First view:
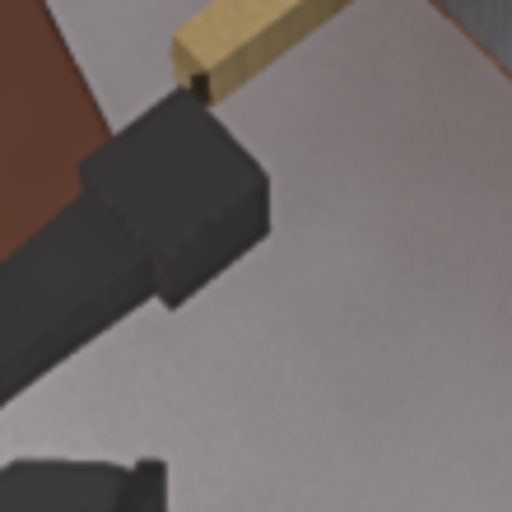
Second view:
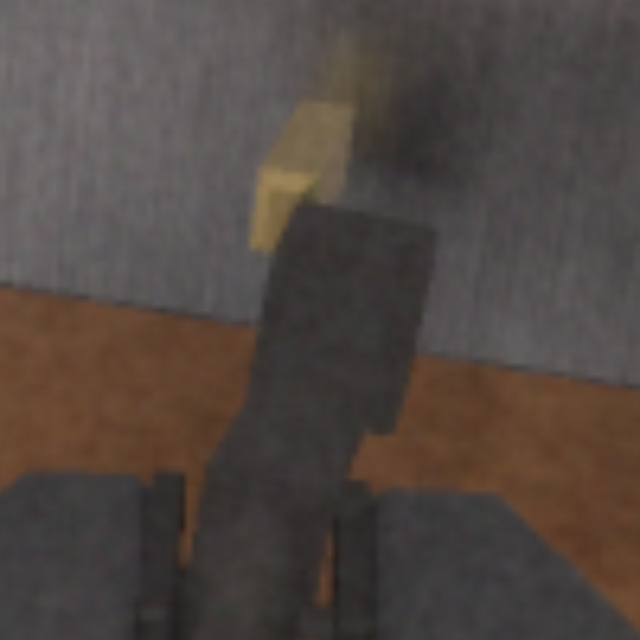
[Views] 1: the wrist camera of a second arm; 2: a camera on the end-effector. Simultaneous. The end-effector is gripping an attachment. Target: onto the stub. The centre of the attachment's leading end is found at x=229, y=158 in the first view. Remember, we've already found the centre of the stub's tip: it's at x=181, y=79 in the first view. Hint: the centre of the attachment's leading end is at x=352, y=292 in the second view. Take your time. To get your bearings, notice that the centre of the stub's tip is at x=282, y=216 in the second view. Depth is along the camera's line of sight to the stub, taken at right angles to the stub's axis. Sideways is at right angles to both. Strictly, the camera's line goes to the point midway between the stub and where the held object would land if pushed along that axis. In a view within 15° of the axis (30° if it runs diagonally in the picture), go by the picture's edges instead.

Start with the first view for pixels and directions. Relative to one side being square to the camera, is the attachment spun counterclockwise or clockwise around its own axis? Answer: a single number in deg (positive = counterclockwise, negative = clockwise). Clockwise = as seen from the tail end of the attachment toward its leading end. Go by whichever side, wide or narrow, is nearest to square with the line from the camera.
19
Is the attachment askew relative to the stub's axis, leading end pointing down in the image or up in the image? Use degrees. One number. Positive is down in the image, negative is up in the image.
-1
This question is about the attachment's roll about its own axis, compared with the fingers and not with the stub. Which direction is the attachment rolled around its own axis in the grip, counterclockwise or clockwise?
Clockwise
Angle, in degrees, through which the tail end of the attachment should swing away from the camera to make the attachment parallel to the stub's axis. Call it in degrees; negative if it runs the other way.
-1
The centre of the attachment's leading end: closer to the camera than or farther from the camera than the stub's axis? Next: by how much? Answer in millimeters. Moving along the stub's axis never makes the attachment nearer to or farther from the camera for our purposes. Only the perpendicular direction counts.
2 mm farther
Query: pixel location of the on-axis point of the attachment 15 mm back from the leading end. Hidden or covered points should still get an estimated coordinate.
x=74, y=280
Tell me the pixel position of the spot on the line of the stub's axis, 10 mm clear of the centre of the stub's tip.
x=76, y=158
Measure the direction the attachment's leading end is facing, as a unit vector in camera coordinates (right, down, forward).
[0.75, -0.62, 0.24]
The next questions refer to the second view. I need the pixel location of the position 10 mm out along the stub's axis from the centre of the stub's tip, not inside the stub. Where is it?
x=262, y=254
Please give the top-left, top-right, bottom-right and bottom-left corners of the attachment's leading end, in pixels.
x=295, y=197, x=442, y=227, x=407, y=387, x=265, y=355
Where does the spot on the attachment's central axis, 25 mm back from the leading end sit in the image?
x=306, y=418
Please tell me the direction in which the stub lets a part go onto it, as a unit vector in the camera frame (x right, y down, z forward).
[0.25, -0.28, 0.93]
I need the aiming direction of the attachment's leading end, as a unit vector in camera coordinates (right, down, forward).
[0.25, -0.30, 0.92]
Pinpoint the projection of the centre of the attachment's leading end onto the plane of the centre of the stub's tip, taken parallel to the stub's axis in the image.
x=352, y=291
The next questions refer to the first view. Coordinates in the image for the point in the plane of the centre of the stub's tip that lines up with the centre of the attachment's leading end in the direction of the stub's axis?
x=232, y=156
